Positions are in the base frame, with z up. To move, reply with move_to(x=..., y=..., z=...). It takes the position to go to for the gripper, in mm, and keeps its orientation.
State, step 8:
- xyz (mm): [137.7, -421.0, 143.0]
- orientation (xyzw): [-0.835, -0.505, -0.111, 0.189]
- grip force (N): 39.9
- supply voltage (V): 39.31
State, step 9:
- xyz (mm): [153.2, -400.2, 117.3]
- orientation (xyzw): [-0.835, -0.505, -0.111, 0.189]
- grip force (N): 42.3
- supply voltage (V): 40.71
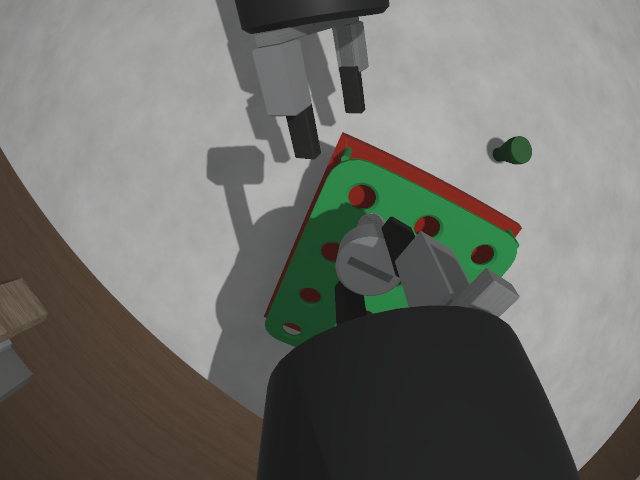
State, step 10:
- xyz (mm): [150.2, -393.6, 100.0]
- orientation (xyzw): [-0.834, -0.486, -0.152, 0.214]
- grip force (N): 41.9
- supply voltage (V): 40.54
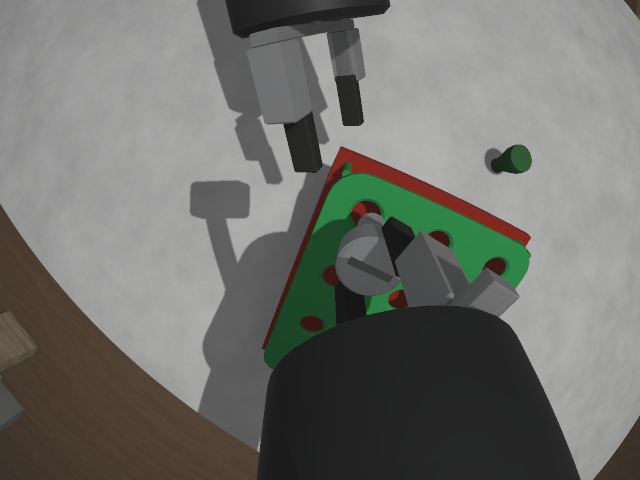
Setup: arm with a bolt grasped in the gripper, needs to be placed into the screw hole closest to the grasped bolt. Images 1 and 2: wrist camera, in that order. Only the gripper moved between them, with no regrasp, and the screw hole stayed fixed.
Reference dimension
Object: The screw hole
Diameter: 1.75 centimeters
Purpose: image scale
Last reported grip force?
41.9 N
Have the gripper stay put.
move_to(x=150.2, y=-393.6, z=100.0)
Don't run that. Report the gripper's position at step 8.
[137.7, -421.0, 143.0]
